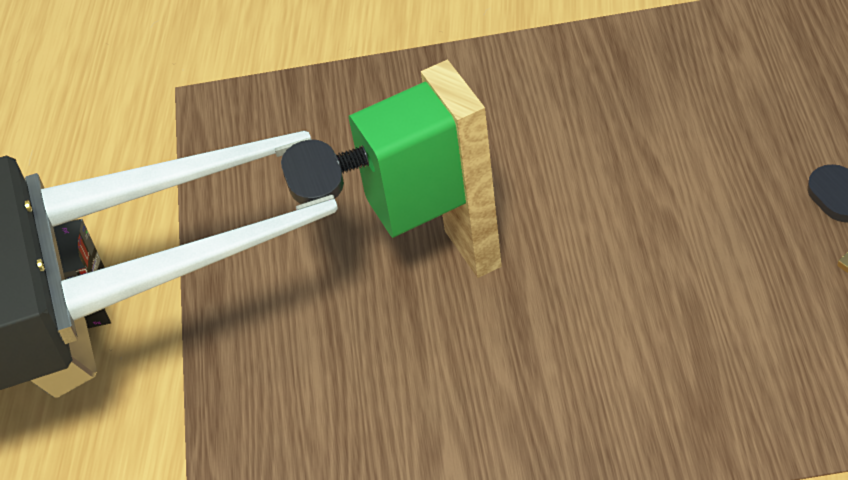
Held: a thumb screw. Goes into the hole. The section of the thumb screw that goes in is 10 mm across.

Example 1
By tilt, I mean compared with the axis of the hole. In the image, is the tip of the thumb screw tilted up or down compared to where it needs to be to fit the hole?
down

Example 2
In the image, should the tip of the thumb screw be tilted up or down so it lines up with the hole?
up

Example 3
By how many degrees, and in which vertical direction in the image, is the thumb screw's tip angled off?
7° down

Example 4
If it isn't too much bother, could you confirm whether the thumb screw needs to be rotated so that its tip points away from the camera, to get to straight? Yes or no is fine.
Yes

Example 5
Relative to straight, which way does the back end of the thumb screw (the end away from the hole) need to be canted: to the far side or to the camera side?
Camera side

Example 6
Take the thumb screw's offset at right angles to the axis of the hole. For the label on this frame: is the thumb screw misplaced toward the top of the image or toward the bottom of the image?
Top
